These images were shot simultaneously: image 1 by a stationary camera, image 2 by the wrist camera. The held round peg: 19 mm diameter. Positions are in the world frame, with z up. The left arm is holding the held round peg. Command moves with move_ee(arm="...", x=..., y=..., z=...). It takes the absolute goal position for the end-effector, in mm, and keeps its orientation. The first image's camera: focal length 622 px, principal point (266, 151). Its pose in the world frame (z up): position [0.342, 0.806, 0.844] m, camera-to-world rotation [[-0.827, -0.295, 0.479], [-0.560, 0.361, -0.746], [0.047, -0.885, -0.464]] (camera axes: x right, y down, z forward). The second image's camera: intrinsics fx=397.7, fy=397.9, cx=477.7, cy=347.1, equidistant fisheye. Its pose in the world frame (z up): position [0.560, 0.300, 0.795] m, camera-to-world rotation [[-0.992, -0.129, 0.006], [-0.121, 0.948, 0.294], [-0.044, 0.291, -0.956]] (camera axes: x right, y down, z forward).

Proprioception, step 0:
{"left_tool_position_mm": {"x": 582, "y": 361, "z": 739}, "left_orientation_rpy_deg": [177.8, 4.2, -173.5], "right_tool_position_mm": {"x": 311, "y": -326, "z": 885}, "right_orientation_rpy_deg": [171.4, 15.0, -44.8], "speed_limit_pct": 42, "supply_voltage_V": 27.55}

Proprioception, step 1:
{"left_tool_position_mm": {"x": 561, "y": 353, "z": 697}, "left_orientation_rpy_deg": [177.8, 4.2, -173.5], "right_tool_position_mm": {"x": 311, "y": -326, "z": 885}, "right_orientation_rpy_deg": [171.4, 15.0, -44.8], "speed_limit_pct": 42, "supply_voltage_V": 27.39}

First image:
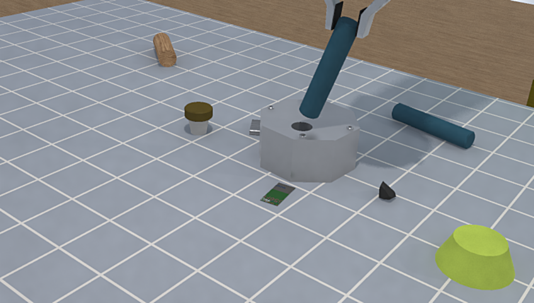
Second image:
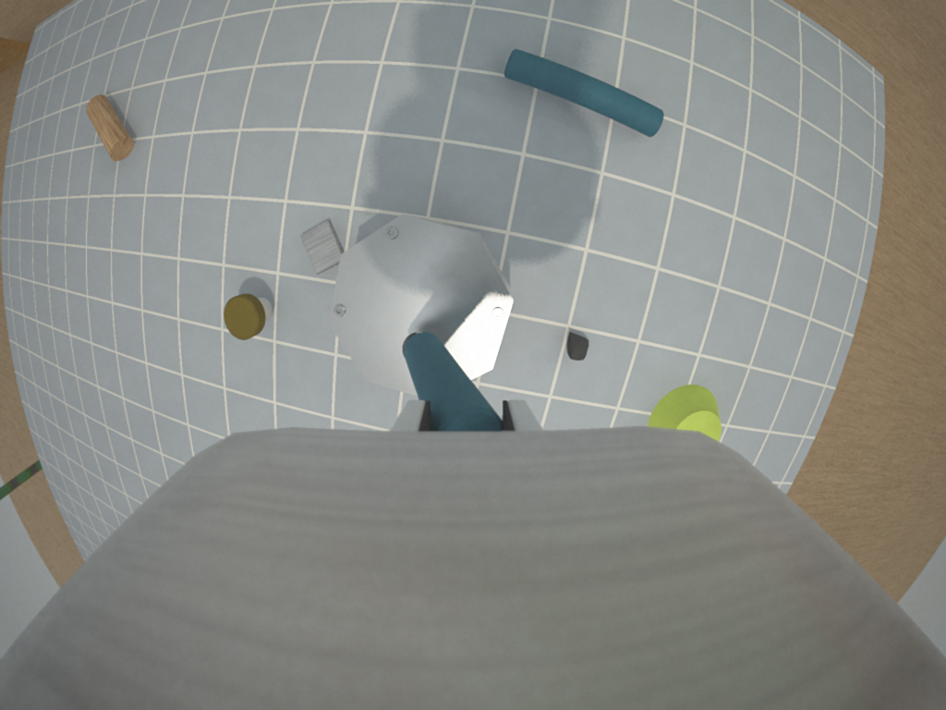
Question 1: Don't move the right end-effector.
move_ee(arm="right", x=311, y=-326, z=885)
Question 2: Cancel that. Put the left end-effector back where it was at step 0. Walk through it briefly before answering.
Now at {"x": 561, "y": 353, "z": 697}
Move by {"x": 21, "y": 8, "z": 42}
x: 561 + 21 = 582
y: 353 + 8 = 361
z: 697 + 42 = 739
=> move_ee(arm="left", x=582, y=361, z=739)
